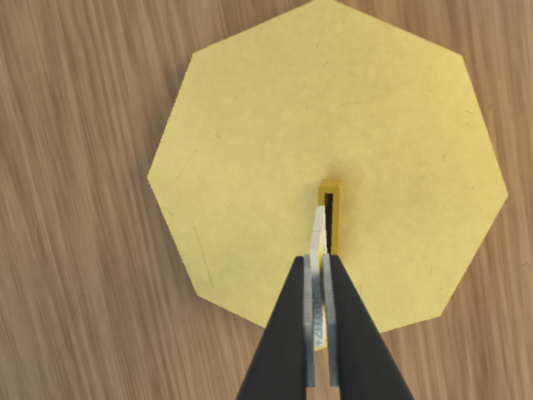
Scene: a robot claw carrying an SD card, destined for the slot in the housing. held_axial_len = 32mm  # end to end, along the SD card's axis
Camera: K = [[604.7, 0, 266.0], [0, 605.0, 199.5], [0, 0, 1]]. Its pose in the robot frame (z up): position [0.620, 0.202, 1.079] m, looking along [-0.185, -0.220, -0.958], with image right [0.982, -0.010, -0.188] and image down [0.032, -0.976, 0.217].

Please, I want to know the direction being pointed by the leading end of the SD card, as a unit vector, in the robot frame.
[-0.06, 0.09, -0.99]
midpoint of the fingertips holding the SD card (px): [317, 278]
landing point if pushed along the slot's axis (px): [327, 232]

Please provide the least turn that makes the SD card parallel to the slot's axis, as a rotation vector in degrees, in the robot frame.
[-5, -3, 0]

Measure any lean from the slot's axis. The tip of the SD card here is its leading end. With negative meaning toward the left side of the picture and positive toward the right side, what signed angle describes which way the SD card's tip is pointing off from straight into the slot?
-5°

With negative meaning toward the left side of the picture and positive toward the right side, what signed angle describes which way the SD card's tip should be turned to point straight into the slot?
+5°
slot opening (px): [327, 233]

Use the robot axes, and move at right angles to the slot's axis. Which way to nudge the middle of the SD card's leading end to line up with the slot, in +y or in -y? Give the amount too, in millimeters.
-y, 0.1 mm

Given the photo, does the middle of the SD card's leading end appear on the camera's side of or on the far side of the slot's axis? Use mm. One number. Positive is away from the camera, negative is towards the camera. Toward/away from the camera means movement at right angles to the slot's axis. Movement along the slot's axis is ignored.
-0.1
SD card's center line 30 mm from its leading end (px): [317, 296]
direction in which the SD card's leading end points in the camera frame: [0.13, -0.31, 0.94]

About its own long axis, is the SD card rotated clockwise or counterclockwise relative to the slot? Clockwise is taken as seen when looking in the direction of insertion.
counterclockwise
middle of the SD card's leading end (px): [322, 246]
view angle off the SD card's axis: 22°
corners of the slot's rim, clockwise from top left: [324, 193], [333, 193], [330, 272], [322, 271]
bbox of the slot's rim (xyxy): [322, 193, 333, 272]

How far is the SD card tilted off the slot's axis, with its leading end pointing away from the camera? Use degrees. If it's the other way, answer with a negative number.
-4

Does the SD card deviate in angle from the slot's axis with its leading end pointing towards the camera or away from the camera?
towards
